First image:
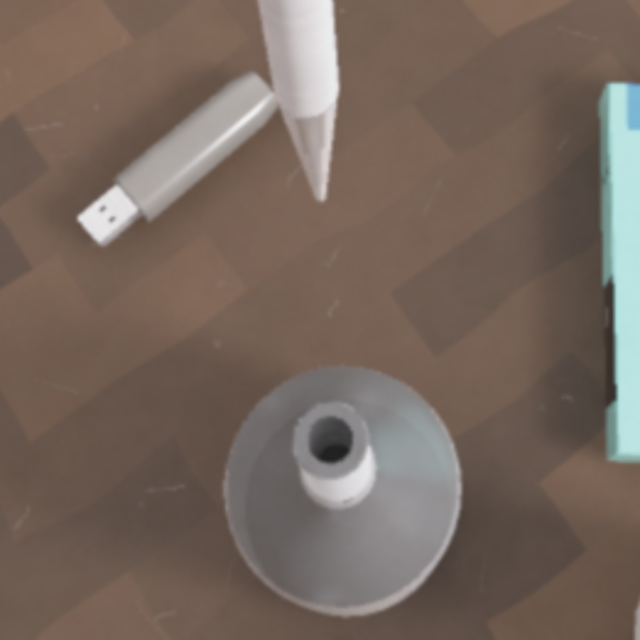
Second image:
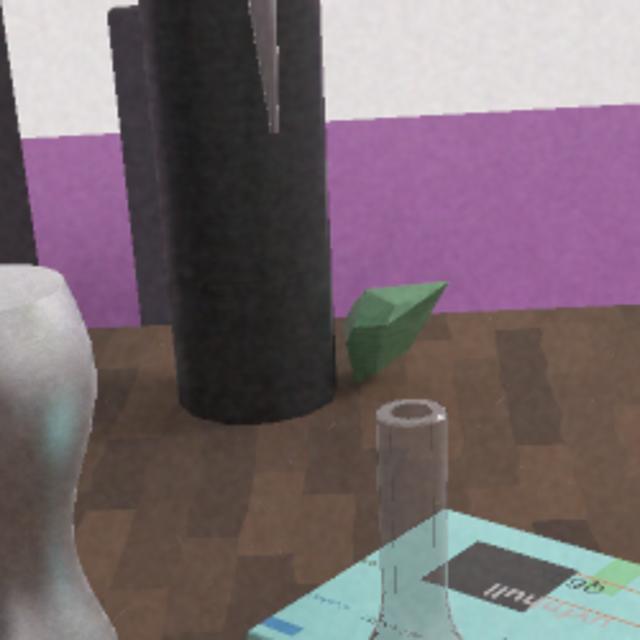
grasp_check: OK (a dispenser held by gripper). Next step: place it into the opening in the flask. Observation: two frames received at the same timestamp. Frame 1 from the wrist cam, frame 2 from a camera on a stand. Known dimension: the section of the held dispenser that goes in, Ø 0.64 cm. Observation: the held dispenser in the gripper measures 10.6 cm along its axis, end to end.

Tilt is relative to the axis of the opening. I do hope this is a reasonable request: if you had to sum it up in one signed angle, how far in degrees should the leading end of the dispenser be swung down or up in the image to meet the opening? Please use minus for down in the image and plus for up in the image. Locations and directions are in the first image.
+3°

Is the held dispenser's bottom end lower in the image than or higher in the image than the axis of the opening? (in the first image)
Higher

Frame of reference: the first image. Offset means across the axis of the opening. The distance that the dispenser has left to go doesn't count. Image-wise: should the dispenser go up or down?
Down
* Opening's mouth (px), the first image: (330, 439)
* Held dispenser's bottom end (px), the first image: (320, 196)
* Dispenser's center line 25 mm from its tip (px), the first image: (310, 122)
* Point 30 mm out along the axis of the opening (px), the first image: (322, 409)
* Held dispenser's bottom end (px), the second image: (274, 132)
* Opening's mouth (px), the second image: (411, 411)
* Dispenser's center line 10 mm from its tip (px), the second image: (268, 66)
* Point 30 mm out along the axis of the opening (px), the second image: (407, 226)
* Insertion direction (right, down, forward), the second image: [0.07, 0.87, 0.49]
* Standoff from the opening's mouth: 42.1 mm
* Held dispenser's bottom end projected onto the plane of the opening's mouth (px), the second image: (290, 384)
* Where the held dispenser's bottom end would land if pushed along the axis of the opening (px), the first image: (330, 274)
